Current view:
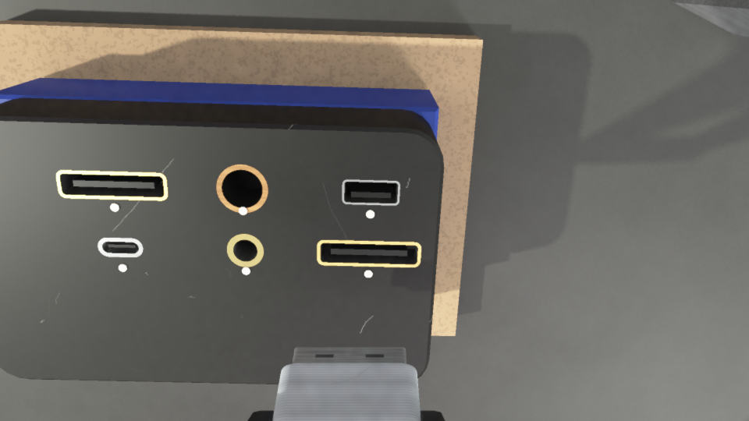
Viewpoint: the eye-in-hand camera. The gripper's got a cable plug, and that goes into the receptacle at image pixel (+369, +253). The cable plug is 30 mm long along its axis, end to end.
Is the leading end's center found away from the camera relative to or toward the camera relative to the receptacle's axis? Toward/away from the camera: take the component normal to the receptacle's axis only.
away
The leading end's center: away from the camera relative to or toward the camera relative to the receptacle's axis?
away
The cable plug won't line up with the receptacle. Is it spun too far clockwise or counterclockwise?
It's spun 1.9° too far counterclockwise.
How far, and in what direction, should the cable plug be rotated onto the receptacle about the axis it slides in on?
1.9 degrees clockwise
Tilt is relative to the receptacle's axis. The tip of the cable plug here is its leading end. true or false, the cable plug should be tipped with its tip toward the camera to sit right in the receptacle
false
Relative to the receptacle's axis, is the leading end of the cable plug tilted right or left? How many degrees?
right, 0.2°
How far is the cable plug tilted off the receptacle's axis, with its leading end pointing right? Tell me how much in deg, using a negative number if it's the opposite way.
+0.2
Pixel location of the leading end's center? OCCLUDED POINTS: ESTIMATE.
[350, 354]
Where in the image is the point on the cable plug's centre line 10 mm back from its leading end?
[348, 390]
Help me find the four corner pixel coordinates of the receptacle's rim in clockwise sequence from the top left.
[320, 242], [418, 245], [417, 264], [320, 262]
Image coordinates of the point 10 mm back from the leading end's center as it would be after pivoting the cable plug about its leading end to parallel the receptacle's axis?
[348, 383]
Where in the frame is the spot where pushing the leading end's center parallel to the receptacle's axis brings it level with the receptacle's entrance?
[353, 296]
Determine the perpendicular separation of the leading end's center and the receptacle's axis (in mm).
12.8 mm
